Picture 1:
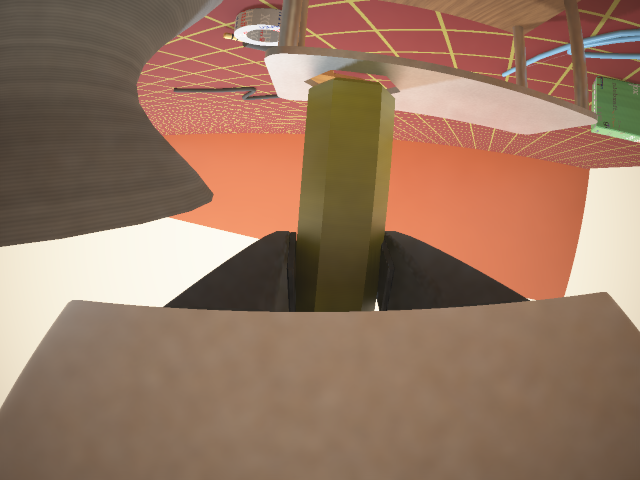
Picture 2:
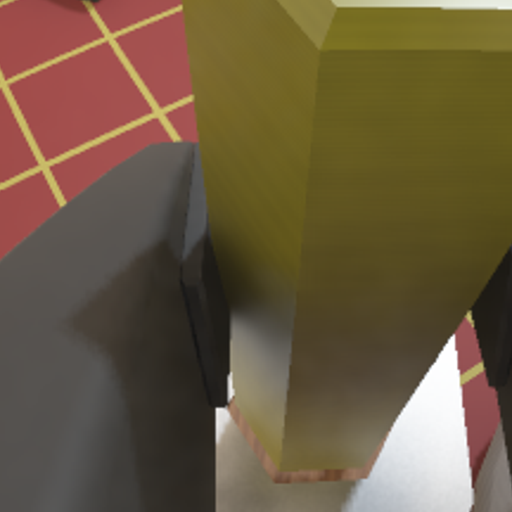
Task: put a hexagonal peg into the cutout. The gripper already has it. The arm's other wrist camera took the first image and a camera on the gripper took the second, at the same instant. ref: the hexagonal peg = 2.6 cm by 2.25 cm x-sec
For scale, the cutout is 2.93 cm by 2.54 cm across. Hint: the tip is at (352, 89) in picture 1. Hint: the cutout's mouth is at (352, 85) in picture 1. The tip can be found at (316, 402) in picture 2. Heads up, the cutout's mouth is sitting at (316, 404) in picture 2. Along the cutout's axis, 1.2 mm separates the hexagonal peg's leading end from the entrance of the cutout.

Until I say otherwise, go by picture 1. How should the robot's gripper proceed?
It's lined up and straight, so guide it straight in.
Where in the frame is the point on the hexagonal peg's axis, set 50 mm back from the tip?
(339, 255)
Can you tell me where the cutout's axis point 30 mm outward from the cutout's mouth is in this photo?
(345, 184)
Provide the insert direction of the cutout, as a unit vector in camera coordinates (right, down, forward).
[0.07, -0.98, -0.16]
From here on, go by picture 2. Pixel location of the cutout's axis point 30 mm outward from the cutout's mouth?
(329, 346)
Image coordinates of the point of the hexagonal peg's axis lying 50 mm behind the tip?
(345, 282)
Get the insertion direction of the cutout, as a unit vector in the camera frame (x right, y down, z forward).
[-0.03, 0.49, 0.87]
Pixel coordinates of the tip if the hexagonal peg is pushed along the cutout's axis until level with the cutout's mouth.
(316, 404)
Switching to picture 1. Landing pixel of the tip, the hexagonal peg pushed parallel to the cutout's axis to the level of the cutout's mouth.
(353, 85)
